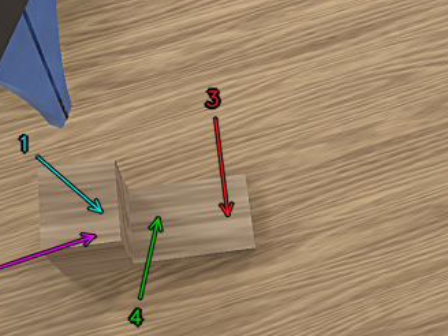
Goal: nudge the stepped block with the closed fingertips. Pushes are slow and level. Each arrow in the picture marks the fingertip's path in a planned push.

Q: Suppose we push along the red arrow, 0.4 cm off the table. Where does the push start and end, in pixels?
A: From (215, 118) to (227, 214)

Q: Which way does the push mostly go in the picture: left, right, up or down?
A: down

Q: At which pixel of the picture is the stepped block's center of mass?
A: (111, 220)

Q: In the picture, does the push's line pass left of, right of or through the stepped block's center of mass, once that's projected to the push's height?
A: Right of it

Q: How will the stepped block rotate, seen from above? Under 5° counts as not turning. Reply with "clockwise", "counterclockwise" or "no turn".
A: clockwise
